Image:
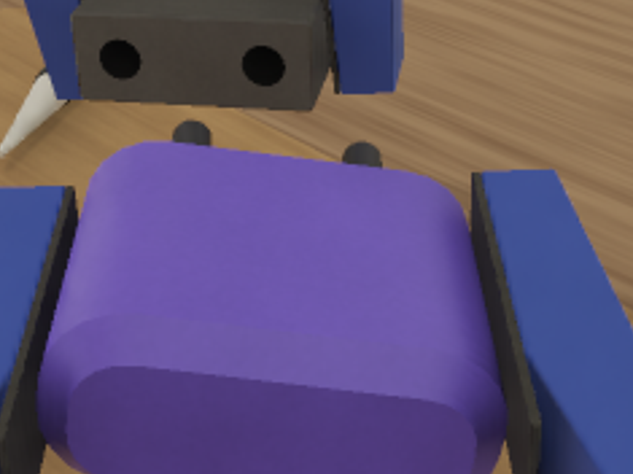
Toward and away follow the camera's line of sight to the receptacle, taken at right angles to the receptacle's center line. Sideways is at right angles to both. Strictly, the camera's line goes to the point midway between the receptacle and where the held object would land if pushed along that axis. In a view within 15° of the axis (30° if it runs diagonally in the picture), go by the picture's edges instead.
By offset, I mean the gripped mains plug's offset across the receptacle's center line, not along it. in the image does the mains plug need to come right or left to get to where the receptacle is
left
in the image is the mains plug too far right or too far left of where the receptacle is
too far right
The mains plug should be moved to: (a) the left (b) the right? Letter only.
a
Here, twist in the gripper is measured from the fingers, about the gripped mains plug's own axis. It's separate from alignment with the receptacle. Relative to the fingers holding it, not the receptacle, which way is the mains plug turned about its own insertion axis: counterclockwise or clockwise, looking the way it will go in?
Clockwise
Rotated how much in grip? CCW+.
-10°
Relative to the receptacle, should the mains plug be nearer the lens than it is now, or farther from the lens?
Farther
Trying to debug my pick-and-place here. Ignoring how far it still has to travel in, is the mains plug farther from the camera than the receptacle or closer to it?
Closer
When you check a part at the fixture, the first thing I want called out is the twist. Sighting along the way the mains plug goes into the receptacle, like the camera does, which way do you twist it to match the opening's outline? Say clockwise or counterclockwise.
counterclockwise
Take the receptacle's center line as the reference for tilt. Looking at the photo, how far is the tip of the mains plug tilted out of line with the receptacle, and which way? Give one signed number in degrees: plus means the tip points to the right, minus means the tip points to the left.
-10°
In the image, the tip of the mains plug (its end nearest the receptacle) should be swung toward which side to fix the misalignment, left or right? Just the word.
right
